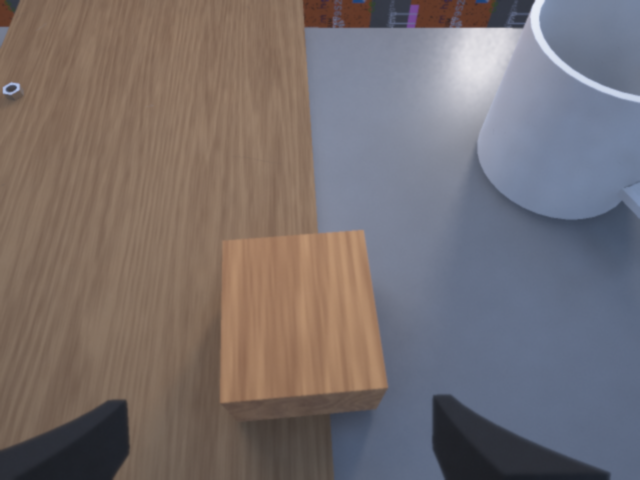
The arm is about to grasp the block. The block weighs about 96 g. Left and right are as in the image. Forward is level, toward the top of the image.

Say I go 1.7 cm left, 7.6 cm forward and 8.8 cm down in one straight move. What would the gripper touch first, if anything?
The block
